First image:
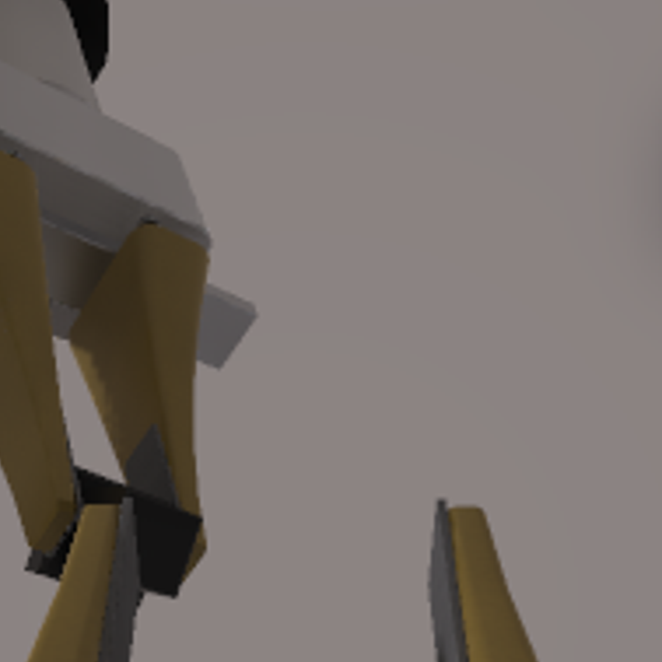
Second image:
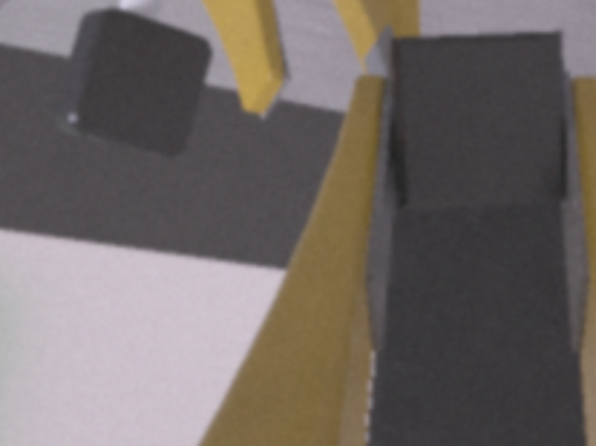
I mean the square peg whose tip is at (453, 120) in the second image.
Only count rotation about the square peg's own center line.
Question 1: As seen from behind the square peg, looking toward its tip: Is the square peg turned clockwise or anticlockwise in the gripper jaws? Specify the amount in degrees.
Anticlockwise, 3°
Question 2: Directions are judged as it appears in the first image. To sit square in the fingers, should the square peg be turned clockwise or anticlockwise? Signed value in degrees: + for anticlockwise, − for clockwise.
+3
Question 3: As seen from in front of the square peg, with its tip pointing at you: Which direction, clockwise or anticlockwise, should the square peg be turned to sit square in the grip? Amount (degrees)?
Anticlockwise, 3°
